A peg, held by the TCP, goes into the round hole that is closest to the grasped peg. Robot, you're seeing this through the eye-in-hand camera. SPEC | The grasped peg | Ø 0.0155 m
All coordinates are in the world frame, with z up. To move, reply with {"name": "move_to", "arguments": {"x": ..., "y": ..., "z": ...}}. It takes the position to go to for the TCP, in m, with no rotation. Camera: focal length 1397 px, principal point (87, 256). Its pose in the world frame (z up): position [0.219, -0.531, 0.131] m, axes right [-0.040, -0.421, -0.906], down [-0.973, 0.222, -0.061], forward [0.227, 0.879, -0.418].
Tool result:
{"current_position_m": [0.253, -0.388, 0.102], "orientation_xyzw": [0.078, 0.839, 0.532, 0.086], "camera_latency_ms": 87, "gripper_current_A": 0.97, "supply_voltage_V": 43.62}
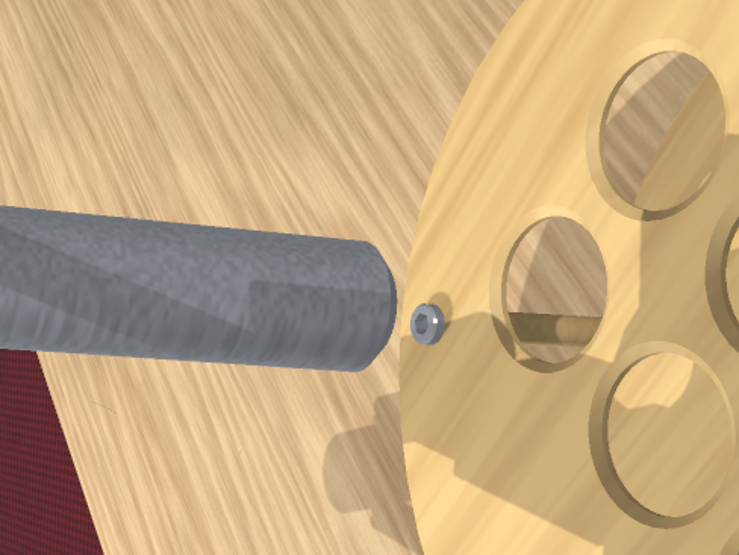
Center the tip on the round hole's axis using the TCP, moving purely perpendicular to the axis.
{"name": "move_to", "arguments": {"x": 0.259, "y": -0.381, "z": 0.102}}
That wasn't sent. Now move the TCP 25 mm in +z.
{"name": "move_to", "arguments": {"x": 0.253, "y": -0.388, "z": 0.127}}
